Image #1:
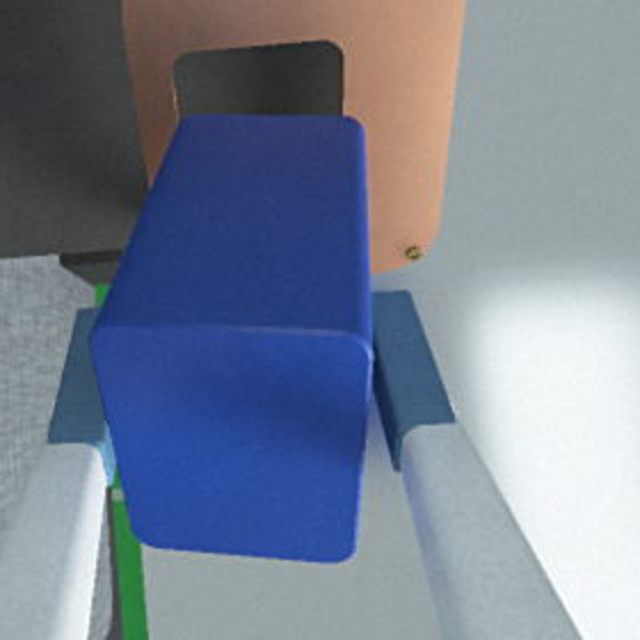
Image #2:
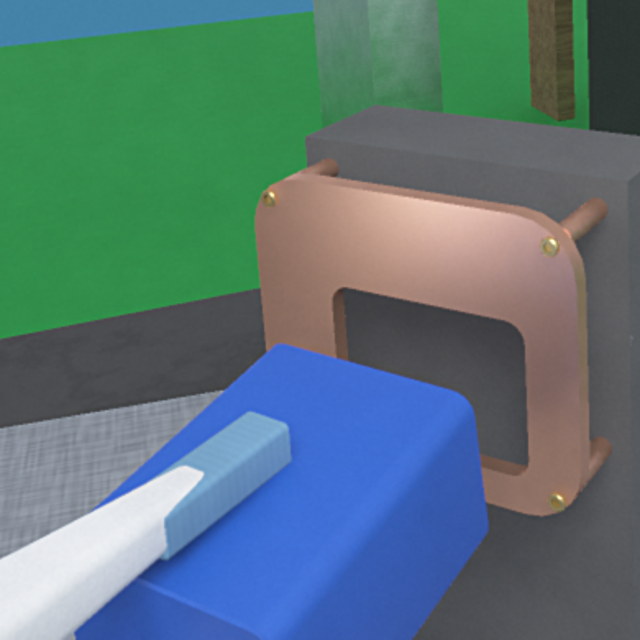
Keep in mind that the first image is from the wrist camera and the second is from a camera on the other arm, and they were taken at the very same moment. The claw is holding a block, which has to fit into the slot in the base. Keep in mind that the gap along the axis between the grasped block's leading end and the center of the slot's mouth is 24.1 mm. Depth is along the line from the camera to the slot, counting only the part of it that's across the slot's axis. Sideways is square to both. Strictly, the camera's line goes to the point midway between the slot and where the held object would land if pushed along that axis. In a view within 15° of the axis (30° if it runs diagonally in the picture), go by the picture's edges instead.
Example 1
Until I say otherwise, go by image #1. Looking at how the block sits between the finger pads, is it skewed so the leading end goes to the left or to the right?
right

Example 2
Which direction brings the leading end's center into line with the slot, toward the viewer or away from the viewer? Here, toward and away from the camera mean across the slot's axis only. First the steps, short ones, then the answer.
Image #1: leading end at [270, 225], slot at [262, 153]
Image #2: leading end at [378, 437], slot at [427, 379]
Let g be the gap along the axis, d the offset away from image #1's camera, and s the offset to the right in image #1
s ≈ -0.3 mm
In image #1 it looks 14.4 mm out along the axis: 0.47 g + 0.88 d = 14.4
In image #2 it looks 14.5 mm out along the axis: 0.68 g - 0.56 d - 0.47 s = 14.5
Solving: g = 24.0 mm, d = 3.5 mm
So: toward

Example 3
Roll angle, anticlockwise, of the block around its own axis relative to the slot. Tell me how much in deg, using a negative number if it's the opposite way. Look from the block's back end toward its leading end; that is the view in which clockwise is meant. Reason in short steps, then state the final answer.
Across its leading end, its midline runs from [187, 223] to [357, 227]
Matched to the slot, that would run from [187, 225] to [357, 225]
So it's rolled about 1° clockwise
So: -1

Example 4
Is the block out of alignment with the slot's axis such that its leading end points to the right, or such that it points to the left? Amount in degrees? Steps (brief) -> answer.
Leading end at [270, 225]
50 mm back along its center line: [242, 408]
If it were straight, that would be at [296, 410]
The difference has a component of 53.5 px to the left
At about 6.73 px/mm, that's 53.5 / 6.73 = 7.9 mm
Its back end leans asin(7.9 / 50) = 9° that way, so its leading end points to the right
So: right, 9 deg

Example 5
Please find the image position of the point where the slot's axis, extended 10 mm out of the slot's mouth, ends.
[265, 175]

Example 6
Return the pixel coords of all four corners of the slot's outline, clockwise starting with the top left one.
[168, 53], [344, 37], [340, 237], [193, 249]

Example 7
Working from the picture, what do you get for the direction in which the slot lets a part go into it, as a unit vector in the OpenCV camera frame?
[-0.03, -0.62, 0.78]

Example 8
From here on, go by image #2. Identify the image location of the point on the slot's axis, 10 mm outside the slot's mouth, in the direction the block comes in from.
[402, 400]

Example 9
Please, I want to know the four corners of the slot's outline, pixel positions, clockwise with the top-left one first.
[330, 283], [524, 324], [529, 480], [341, 428]

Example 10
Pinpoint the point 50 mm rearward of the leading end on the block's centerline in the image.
[212, 623]

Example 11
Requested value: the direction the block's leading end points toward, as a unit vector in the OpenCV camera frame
[0.49, -0.38, 0.79]

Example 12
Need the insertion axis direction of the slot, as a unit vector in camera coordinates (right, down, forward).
[0.49, -0.23, 0.84]

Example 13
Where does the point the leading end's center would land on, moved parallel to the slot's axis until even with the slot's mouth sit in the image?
[441, 383]

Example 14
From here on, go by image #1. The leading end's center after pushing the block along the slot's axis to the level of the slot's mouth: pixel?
[262, 167]

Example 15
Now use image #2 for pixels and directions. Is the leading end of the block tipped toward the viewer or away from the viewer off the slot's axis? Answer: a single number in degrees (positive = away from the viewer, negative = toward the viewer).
-7

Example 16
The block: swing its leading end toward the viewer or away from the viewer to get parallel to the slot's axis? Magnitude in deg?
away, 7 deg
